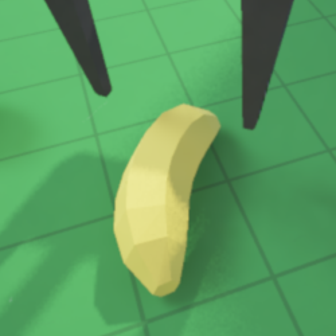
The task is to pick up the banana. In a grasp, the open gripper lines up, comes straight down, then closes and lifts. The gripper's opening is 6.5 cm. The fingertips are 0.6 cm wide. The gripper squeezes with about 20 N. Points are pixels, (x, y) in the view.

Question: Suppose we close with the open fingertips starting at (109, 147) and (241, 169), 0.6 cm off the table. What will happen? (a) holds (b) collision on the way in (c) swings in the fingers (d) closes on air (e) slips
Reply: a
